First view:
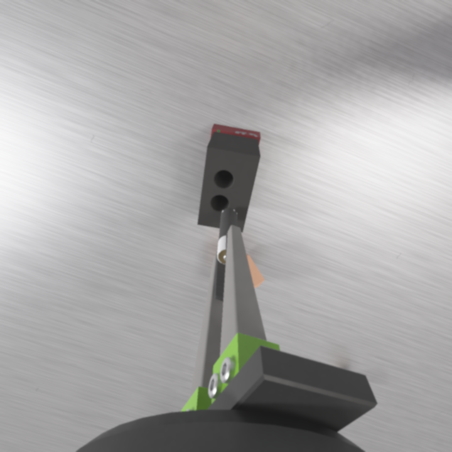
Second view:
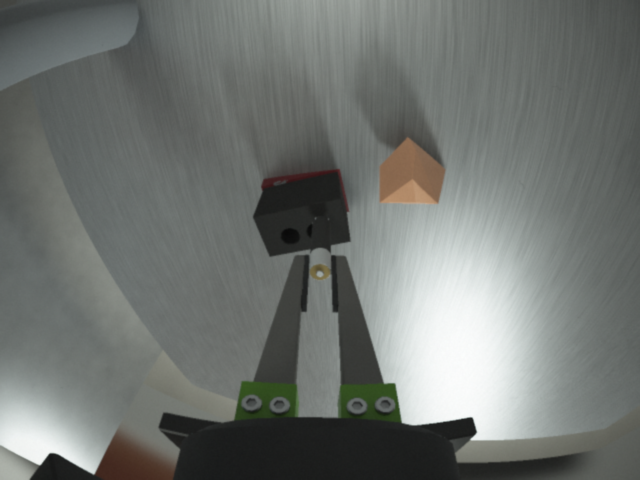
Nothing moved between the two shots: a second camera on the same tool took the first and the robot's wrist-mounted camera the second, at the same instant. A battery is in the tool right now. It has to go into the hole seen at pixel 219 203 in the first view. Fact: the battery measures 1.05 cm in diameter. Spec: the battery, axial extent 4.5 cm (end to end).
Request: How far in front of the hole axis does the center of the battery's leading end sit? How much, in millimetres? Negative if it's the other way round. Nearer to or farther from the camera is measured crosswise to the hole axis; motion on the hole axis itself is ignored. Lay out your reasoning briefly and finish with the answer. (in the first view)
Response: The first view: tip at (229, 215), hole at (219, 203)
The second view: tip at (321, 223), hole at (316, 231)
Let g be the gap along the axis, d the offset away from the first view's camera, and s the offset to the right in the first view
s ≈ 6.9 mm
In the first view it looks 6.1 mm out along the axis: 0.45 g + 0.89 d - 0.04 s = 6.1
In the second view it looks -4.7 mm out along the axis: 0.56 g - 0.25 d - 0.79 s = -4.7
Solving: g = 3.7 mm, d = 5.3 mm
So: -5.3
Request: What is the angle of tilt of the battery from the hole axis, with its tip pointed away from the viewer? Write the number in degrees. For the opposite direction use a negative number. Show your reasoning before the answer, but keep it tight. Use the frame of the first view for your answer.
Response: If it were straight, the battery would be seen about 29° from end-on
It's seen about 29° from end-on
Its back end leans 29 - 29 = 0°
So: 0
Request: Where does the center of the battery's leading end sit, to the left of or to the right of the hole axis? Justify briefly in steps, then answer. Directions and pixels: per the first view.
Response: Tip at (229, 215), hole at (219, 203)
Gap along the axis ≈ 3.7 mm
Pushed straight in, it lands at (229, 212)
Its miss has a component of 10.6 px to the right
Scale that way ≈ 1.54 px/mm
Offset = 10.6 / 1.54 = 6.9 mm
So: Right
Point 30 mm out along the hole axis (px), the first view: (215, 227)
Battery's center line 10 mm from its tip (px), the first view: (228, 222)
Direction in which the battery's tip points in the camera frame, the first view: [0.03, -0.52, 0.86]
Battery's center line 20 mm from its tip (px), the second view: (321, 242)
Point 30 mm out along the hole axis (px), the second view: (315, 263)
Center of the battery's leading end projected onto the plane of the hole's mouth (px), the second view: (321, 219)
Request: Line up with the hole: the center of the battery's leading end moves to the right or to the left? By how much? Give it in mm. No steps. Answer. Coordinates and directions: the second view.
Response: 3.1 mm left
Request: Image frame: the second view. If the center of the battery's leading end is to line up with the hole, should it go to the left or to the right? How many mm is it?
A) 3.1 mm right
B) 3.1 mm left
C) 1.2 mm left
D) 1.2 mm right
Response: B
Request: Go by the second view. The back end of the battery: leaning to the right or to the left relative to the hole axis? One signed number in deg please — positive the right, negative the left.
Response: -1
